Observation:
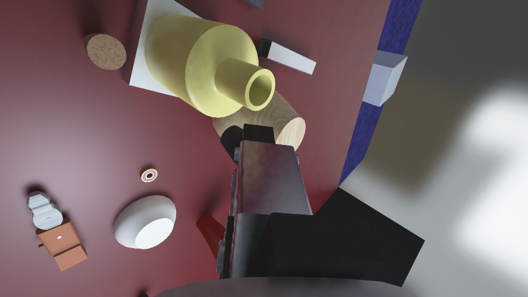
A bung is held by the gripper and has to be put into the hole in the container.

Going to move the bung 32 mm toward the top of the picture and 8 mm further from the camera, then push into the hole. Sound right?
Not yet. Swing the bung's back end 8° toward the top of the picture and 6° nearer to the camera, pivoting on its tip. Then make that move, and push it straight in.
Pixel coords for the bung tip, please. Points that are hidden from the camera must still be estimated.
(230, 135)
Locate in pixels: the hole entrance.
(260, 90)
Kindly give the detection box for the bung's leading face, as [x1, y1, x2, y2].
[220, 125, 239, 145]
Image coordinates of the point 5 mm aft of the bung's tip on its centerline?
(235, 140)
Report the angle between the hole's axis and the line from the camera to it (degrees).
49°
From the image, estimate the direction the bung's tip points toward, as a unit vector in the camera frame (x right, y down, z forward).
[-0.67, -0.59, 0.44]
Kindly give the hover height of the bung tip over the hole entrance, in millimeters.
2 mm
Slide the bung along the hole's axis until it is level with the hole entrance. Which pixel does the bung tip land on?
(228, 134)
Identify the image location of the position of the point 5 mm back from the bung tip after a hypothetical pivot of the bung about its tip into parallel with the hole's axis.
(235, 139)
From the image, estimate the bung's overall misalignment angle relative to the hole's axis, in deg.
10°
